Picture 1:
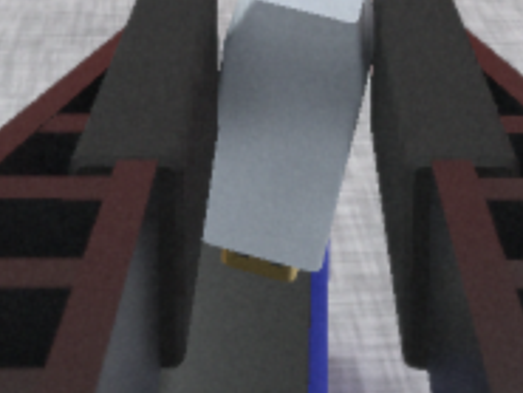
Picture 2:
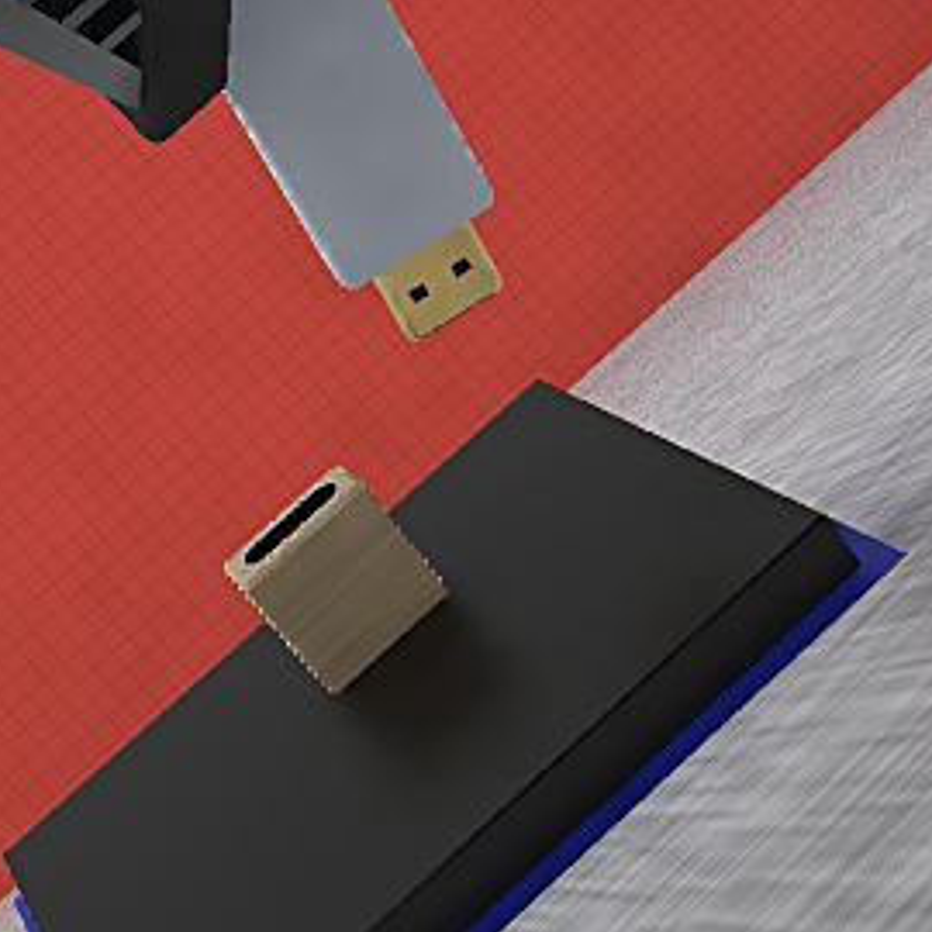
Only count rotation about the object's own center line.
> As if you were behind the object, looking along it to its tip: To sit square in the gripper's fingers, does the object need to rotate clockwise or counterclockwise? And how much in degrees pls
12.3° counterclockwise

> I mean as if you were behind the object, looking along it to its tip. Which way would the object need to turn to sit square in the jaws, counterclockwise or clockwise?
Counterclockwise
